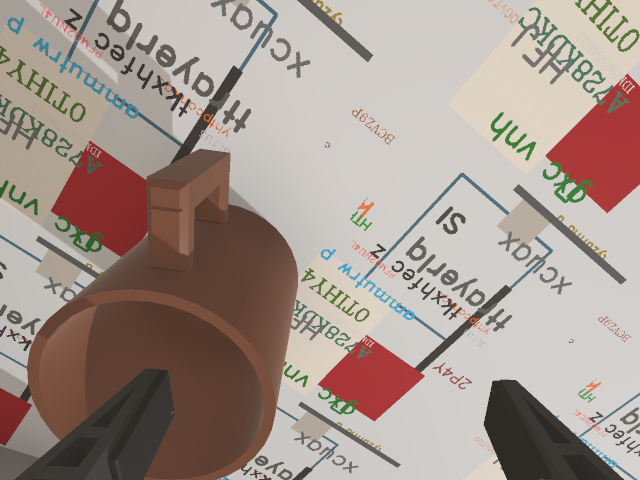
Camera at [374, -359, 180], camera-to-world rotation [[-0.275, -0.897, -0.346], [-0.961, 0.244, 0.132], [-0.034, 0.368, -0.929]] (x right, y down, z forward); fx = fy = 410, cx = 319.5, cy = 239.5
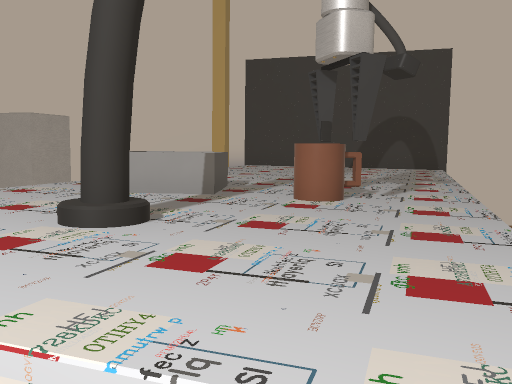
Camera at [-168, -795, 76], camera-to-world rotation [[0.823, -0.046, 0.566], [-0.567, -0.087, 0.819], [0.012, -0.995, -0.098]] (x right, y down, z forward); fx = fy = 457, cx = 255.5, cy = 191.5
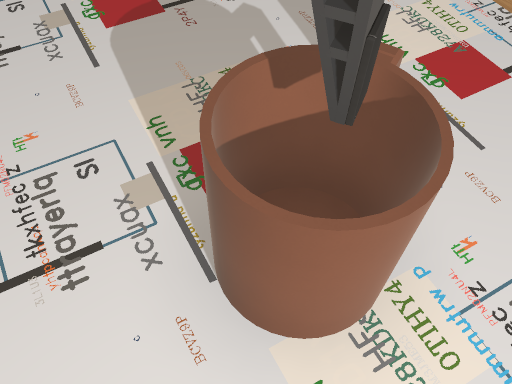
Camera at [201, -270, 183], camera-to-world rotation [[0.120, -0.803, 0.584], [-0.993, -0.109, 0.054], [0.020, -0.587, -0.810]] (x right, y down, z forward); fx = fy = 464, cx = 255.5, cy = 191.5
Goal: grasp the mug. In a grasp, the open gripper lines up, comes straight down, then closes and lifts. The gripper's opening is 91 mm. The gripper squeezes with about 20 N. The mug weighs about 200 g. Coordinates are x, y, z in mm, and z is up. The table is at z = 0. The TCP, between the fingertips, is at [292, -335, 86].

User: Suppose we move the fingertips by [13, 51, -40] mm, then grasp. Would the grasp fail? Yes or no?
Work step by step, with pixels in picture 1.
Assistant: Open fingertips: [77, 318] and [312, 325]
Their height above the table: 46 mm
Way in: clear.
The fingers overlap it by 37 mm from their tips.
Width at the pads: 75 mm
Once gripped, the pads press on it head-on.
Weight: about 200 g
Center of mass: [200, 302], 2 mm horizontally from the middle of where it's gripped
The pads can hold that.
Answer: No

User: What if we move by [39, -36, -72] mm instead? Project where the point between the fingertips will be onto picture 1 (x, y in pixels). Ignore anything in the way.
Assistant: [390, 177]

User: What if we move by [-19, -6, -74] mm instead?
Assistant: [353, 311]
